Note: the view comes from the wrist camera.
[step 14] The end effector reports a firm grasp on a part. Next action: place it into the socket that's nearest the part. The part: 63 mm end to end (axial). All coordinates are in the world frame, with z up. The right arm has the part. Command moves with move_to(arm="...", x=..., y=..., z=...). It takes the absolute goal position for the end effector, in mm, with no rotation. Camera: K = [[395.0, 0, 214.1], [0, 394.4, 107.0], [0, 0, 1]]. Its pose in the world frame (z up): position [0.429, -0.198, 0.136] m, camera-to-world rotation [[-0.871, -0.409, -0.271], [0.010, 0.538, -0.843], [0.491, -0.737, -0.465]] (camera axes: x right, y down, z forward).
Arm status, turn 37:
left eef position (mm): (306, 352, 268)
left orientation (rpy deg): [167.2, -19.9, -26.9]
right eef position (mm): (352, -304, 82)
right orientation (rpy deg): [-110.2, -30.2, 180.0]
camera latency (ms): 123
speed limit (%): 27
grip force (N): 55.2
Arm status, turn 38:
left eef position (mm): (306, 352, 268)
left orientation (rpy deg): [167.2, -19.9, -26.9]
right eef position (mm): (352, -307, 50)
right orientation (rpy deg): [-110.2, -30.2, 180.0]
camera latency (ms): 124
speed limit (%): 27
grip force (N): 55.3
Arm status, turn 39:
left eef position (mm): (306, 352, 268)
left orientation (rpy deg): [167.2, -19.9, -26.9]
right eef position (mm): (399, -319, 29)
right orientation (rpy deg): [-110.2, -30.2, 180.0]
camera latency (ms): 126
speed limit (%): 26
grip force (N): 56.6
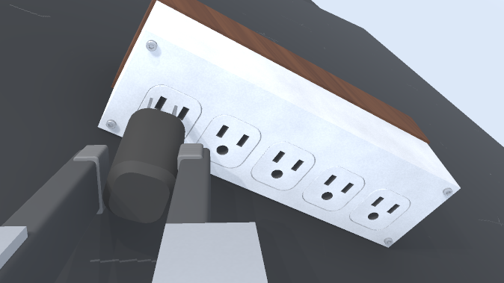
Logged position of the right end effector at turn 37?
(352, -304, 82)

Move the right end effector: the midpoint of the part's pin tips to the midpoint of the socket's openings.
move_to(arm="right", x=395, y=-322, z=29)
